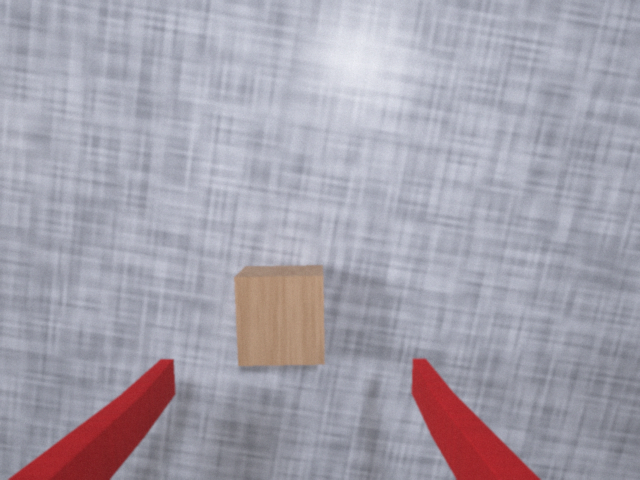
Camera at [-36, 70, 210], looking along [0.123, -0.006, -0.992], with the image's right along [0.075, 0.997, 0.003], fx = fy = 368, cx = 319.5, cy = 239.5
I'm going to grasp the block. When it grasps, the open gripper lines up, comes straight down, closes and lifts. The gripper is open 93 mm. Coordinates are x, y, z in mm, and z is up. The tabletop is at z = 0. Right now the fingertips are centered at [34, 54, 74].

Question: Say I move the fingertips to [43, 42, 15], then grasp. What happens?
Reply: It's held firmly, and lifts cleanly.

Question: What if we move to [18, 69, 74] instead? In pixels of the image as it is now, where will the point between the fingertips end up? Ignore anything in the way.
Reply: [327, 333]

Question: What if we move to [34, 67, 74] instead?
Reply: [325, 374]

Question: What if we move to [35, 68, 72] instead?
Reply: [328, 373]

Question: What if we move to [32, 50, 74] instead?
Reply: [282, 373]
